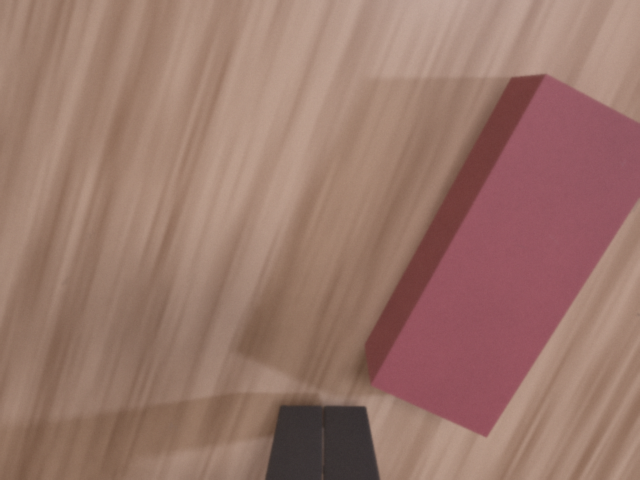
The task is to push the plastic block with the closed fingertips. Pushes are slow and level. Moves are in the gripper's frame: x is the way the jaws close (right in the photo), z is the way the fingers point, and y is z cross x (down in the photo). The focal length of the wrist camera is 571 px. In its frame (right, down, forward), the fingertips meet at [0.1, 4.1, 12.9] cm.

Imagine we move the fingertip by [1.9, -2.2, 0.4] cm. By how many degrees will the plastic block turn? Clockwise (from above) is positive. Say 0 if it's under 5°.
0

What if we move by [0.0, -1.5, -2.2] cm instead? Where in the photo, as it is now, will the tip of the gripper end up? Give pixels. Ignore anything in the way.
[322, 440]

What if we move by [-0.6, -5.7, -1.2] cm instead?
[287, 204]
